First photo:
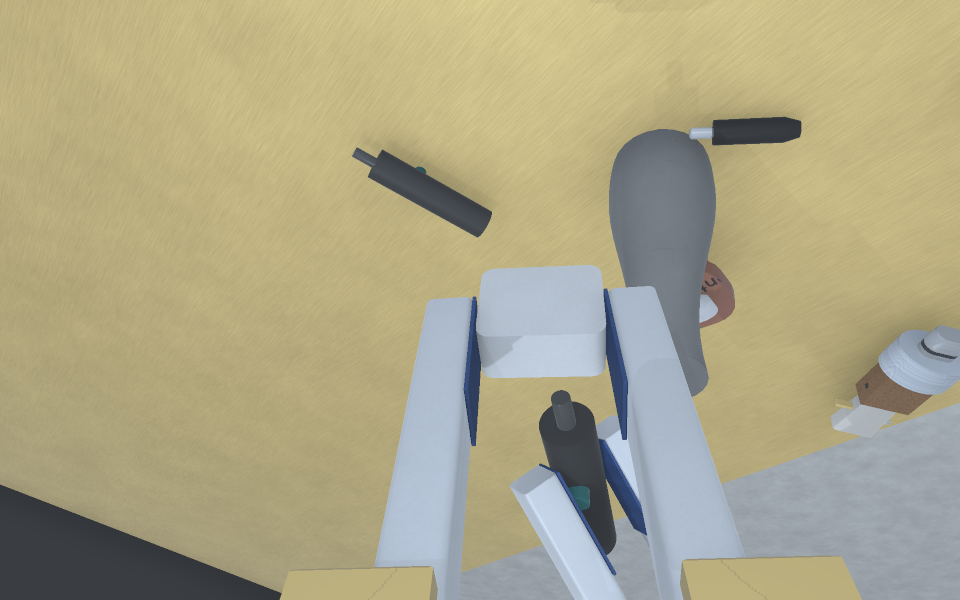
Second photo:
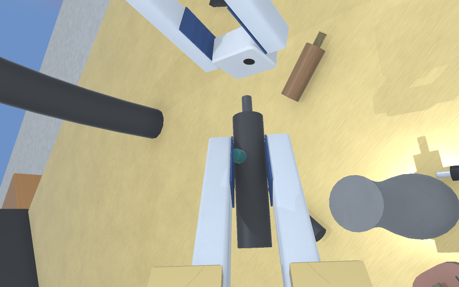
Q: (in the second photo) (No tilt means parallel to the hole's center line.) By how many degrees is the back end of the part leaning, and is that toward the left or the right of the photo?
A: 7°, toward the right.
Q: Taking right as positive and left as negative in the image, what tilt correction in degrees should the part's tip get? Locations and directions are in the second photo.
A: 7°
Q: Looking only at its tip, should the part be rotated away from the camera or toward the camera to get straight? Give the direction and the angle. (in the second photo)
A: Toward the camera, 2°
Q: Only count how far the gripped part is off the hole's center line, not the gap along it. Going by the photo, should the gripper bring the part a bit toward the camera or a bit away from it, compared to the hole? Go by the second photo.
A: A bit toward the camera, 2 mm.
